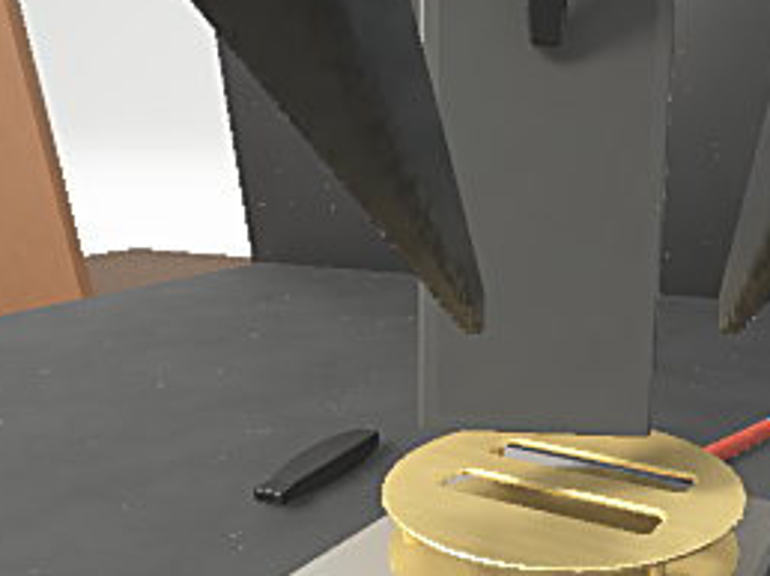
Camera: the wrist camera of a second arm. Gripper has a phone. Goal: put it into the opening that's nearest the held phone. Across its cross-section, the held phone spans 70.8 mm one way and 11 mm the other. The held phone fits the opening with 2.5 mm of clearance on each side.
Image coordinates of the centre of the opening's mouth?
(548, 498)

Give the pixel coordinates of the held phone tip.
(536, 431)

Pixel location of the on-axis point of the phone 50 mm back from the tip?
(541, 264)

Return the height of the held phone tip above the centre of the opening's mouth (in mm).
22.1 mm

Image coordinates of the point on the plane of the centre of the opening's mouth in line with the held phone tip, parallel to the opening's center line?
(536, 495)

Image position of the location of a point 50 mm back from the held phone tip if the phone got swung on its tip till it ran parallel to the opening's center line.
(536, 265)

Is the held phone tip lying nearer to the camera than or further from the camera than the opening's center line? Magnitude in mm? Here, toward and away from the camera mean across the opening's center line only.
Can't tell exactly from this view: probably between 7.0 mm nearer and 3.0 mm further. A closer look or another angle would help.

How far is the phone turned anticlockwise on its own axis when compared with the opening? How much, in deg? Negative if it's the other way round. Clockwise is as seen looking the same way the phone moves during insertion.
+28

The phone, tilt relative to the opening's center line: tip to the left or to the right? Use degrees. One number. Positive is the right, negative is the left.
-2

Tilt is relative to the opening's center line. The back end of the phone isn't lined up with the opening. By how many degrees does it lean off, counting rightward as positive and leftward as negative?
+2°

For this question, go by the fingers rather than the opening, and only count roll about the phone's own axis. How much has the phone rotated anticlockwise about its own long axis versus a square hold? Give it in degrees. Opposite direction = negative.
-6

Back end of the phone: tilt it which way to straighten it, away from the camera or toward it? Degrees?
Toward the camera, 14°

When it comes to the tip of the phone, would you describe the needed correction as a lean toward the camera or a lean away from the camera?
Away

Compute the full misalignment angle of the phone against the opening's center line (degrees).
14°
